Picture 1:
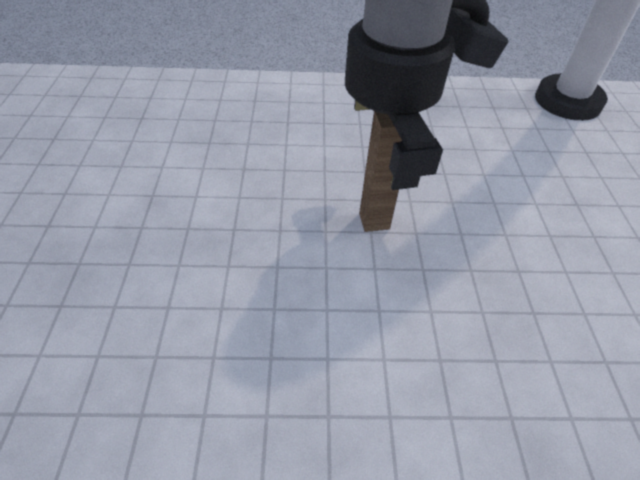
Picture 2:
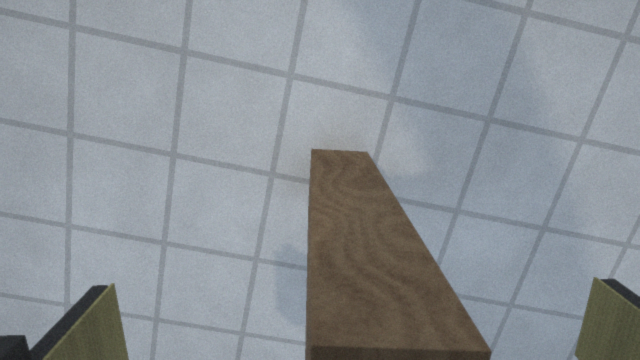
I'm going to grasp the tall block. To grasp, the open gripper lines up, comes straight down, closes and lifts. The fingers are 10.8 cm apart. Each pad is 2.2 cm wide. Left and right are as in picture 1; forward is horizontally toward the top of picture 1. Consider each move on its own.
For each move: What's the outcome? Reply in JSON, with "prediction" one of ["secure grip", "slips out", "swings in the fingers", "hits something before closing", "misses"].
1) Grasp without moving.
{"prediction": "secure grip"}
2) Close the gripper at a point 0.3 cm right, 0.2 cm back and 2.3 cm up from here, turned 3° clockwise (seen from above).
{"prediction": "secure grip"}
